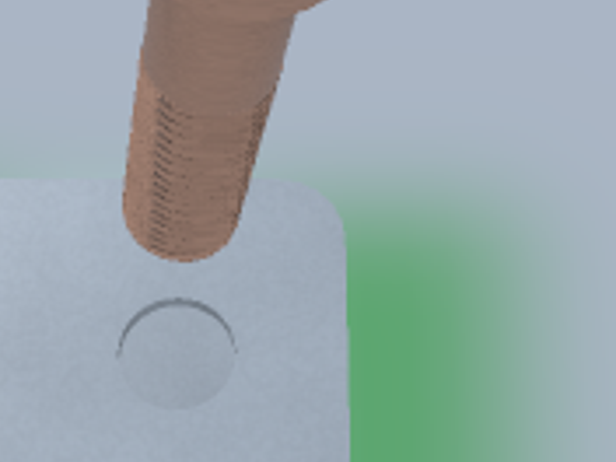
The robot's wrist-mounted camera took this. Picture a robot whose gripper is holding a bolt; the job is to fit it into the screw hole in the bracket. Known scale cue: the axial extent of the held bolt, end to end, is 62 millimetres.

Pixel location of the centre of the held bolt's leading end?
(180, 209)

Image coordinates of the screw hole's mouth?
(176, 353)

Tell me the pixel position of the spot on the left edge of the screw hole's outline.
(118, 359)

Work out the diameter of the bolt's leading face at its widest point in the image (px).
117 px

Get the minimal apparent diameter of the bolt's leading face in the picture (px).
106 px

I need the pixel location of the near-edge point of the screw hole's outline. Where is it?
(182, 409)

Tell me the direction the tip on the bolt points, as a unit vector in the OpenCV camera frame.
[-0.12, 0.39, 0.91]

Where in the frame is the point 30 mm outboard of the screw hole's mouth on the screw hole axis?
(165, 256)

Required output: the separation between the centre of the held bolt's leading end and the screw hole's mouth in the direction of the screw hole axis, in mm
32.9 mm

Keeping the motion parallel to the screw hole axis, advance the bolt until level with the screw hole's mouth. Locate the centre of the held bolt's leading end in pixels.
(190, 321)

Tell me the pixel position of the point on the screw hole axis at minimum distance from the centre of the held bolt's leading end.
(164, 245)

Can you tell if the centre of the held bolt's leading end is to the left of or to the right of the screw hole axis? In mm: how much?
Right, 1.9 mm

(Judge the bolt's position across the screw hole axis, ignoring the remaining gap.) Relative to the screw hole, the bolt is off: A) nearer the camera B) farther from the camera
B

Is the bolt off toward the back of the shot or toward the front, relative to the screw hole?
Toward the back

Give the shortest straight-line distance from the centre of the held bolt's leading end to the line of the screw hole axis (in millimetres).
4.2 mm
